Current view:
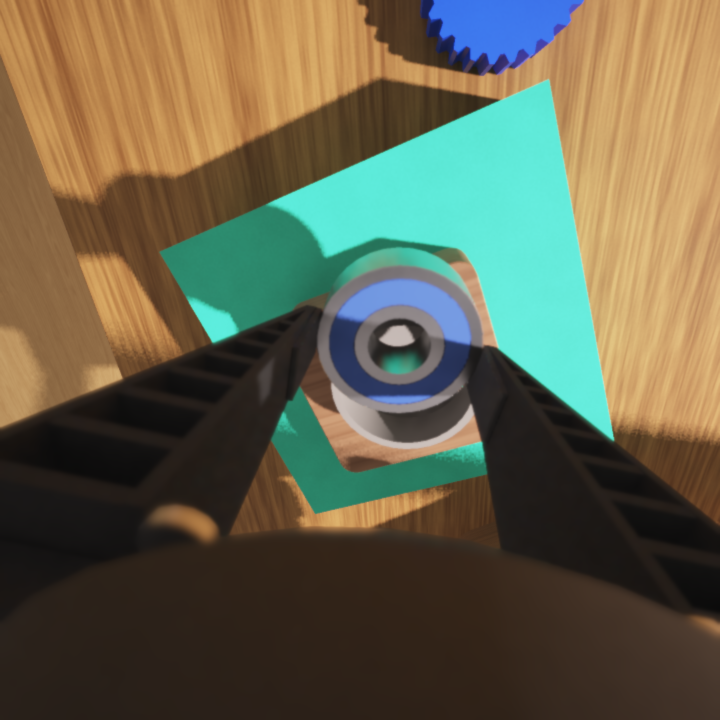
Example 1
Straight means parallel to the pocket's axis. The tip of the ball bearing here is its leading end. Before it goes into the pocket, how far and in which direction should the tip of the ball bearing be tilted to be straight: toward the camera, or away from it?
4° away from the camera

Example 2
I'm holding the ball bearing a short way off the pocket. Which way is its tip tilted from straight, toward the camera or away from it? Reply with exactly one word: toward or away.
toward

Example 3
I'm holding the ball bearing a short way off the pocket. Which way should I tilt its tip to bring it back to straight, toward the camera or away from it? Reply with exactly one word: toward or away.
away

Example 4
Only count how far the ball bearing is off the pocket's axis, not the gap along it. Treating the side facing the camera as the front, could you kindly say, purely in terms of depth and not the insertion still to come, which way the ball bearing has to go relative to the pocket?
Toward the back

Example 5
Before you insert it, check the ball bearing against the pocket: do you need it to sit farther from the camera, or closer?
Farther

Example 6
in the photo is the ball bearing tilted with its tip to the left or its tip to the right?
left

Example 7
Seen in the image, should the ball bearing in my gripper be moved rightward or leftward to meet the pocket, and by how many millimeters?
Rightward, 2.9 mm

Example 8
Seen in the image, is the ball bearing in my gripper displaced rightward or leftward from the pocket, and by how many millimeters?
Leftward, 2.9 mm
